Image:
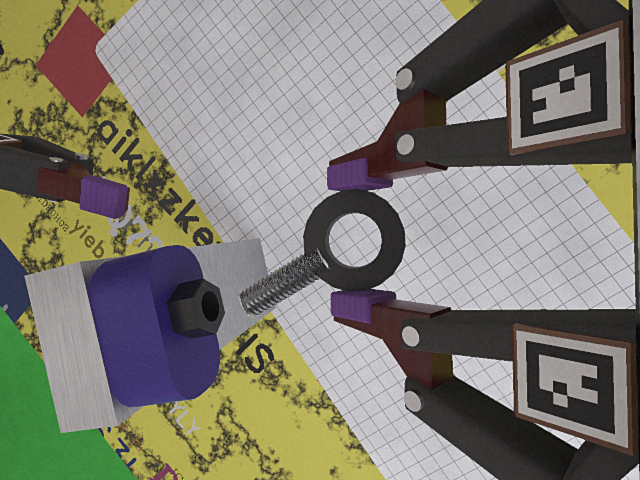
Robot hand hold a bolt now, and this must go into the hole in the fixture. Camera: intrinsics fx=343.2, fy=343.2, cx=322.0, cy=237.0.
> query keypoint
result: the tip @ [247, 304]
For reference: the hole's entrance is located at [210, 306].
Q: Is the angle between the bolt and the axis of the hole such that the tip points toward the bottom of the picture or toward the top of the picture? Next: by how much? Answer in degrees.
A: 18.3° down

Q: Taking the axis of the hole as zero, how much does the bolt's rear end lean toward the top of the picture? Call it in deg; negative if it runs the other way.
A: 18.3

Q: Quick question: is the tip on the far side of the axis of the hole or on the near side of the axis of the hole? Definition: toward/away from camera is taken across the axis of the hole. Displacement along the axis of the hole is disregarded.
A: Near side

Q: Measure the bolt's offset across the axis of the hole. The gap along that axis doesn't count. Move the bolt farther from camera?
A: Yes

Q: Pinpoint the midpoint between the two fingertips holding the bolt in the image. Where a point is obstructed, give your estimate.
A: [343, 240]

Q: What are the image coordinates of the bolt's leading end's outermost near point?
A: [240, 306]

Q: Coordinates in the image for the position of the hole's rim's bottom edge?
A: [212, 321]

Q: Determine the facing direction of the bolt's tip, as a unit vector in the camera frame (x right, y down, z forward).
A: [-0.84, 0.52, 0.18]

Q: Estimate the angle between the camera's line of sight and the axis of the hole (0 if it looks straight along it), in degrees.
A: 58.3

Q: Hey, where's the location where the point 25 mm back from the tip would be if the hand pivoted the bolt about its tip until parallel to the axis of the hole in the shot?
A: [320, 290]

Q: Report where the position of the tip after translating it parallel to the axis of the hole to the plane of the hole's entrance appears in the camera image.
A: [198, 314]
